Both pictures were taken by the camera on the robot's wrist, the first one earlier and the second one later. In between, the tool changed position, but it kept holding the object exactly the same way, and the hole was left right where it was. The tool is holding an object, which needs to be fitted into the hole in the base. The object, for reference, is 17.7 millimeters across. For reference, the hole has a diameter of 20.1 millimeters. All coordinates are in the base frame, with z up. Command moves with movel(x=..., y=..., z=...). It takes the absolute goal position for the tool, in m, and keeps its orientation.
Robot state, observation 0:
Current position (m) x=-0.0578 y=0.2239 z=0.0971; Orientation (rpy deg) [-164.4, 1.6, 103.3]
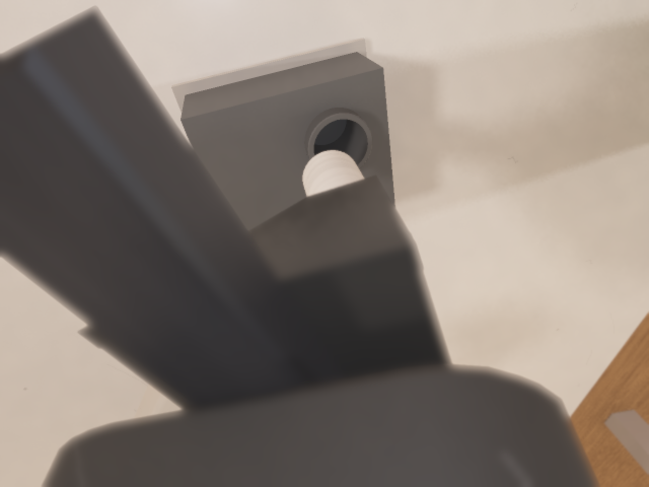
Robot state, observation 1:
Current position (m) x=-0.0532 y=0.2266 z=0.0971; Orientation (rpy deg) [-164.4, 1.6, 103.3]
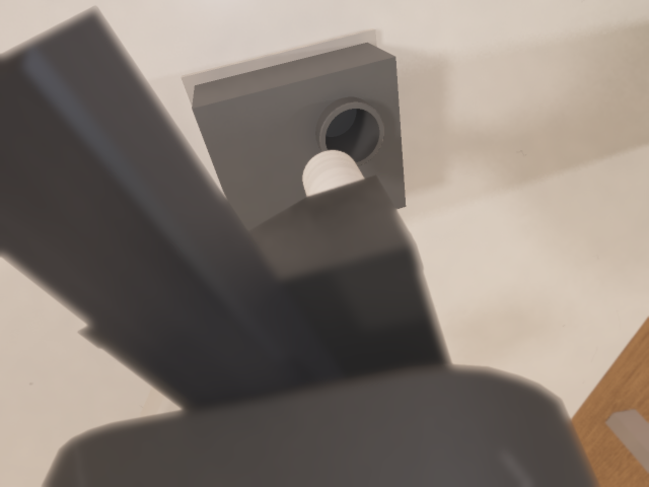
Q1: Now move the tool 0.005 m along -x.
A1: movel(x=-0.0582, y=0.2266, z=0.0971)

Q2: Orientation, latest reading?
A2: [-164.4, 1.6, 103.3]
